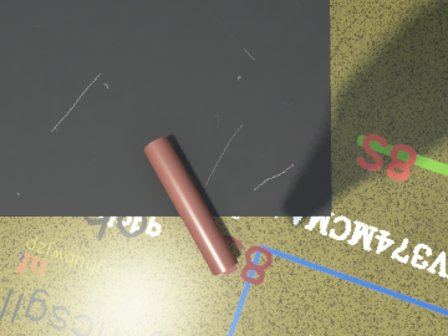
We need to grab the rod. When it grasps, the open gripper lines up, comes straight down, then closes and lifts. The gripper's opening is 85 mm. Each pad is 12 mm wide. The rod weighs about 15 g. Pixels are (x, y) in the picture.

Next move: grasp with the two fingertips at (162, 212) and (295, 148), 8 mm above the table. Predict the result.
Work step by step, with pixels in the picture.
Way in: clear.
The fingers overlap it by 8 mm from their tips.
Width at the pads: 17 mm
Once gripped, the pads press on it about 5° from head-on.
Weight: about 15 g
Center of mass: (190, 206), 4 mm horizontally from the middle of where it's gripped
The pads can hold that.
Answer: It's held firmly, and lifts cleanly.
